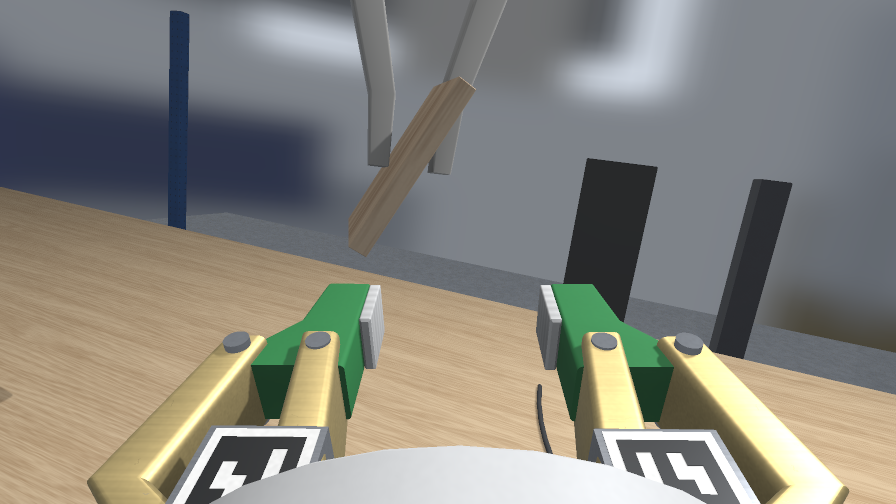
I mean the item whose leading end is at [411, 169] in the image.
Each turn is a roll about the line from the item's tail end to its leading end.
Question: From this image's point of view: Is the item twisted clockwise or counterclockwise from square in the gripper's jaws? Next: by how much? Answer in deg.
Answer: 27° clockwise
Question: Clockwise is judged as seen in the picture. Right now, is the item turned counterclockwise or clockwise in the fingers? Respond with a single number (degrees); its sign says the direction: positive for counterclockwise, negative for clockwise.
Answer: -27
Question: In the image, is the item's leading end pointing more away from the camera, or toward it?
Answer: toward
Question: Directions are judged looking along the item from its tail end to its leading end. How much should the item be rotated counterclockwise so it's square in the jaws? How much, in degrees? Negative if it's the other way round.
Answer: -27
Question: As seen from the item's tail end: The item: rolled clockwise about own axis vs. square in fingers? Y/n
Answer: no
